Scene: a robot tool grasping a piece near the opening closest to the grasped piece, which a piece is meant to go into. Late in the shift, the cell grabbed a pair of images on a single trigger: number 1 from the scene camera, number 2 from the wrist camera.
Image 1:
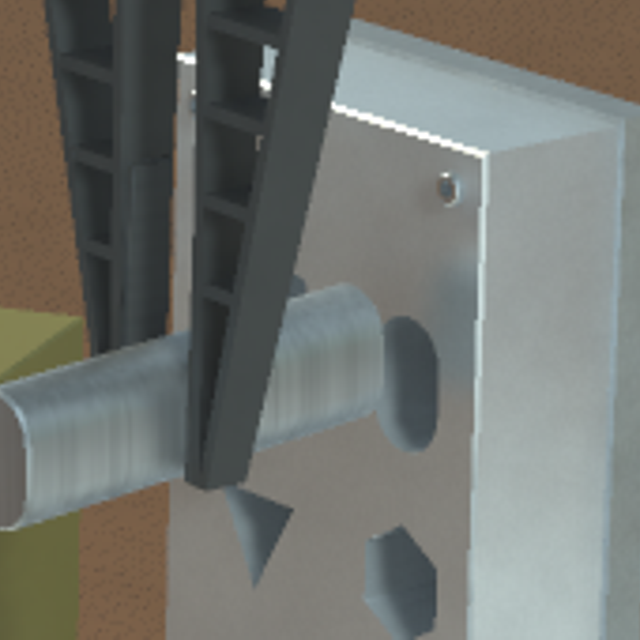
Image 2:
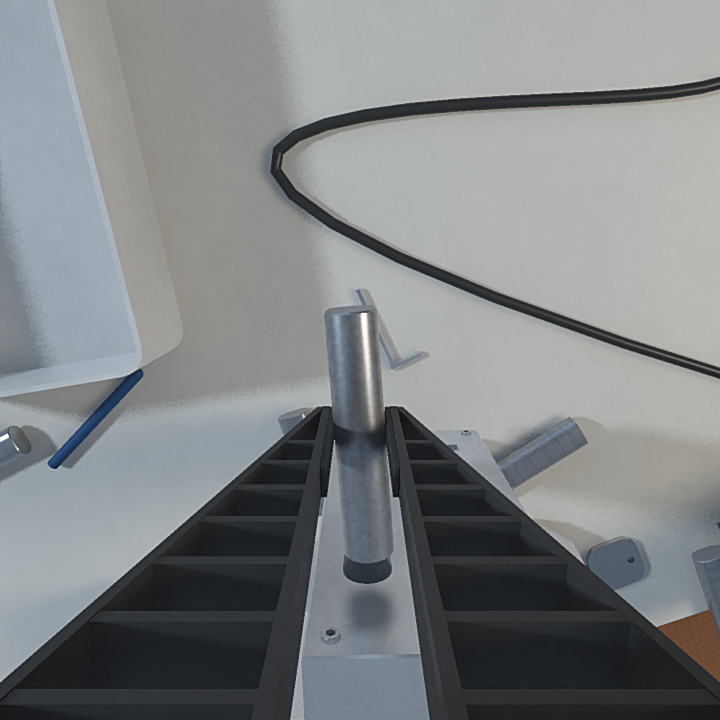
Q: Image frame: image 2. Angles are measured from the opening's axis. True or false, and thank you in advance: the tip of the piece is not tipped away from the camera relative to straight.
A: True

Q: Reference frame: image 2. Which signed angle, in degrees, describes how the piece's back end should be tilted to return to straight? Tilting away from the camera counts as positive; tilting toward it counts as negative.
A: -2°

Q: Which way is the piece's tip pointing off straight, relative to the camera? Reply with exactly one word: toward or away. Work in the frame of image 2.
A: toward

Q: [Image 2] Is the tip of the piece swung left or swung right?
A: It's swung right.

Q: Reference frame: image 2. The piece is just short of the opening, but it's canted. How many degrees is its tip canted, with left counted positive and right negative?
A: -3°

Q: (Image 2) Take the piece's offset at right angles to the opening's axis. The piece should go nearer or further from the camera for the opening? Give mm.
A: Further, 6.0 mm.

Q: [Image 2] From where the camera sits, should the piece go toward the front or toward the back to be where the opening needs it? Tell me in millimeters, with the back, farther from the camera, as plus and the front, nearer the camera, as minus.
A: +6.0 mm
